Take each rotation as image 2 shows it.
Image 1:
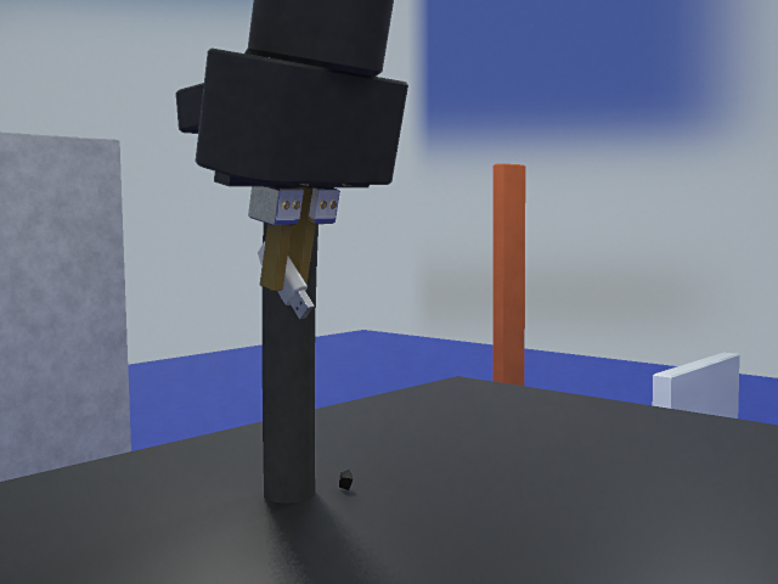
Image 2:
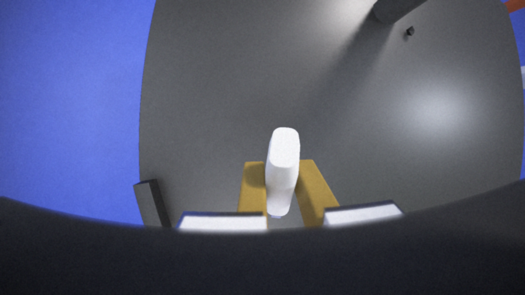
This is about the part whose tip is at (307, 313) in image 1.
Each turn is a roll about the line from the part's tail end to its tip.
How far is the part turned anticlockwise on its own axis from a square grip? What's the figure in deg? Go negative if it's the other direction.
-10
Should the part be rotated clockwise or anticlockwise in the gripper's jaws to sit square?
anticlockwise
